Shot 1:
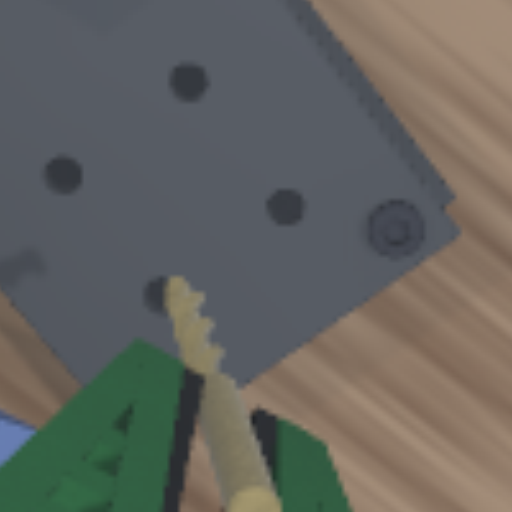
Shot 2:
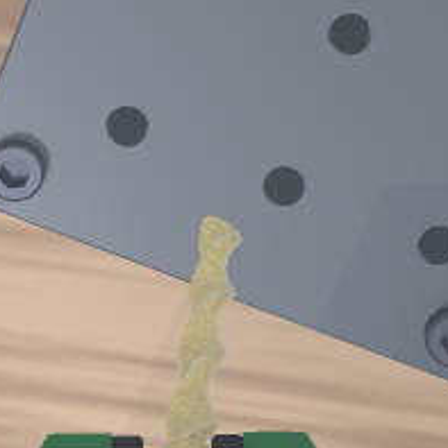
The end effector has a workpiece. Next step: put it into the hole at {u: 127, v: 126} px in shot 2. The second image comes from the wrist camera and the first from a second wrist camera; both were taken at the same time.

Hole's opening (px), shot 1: [286, 207]
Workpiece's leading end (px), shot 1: [182, 291]
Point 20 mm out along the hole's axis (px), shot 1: [279, 260]
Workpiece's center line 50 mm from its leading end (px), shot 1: [237, 461]
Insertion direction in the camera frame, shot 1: [0.00, -0.32, 0.95]
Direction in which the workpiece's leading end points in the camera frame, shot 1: [-0.17, -0.24, 0.96]
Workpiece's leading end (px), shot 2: [222, 229]
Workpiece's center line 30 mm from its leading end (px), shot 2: [192, 426]
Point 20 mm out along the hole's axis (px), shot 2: [122, 180]
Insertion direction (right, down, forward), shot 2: [0.01, -0.22, 0.98]
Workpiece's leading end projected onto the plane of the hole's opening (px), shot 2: [211, 110]
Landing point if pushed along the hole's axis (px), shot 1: [210, 180]

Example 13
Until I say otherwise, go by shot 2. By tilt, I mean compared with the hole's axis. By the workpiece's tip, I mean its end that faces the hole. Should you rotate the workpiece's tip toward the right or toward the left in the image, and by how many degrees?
Toward the left, 6°

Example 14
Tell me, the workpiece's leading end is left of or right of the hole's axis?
Right

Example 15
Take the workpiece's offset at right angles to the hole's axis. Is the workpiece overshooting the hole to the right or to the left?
right

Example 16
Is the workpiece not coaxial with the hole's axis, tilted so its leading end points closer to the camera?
Yes

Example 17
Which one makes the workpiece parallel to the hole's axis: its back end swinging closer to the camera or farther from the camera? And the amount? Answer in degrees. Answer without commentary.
Closer, 9°

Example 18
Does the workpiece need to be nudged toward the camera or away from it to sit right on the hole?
Away from it

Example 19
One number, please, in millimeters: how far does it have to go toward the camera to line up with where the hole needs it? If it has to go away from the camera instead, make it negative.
-1.8 mm
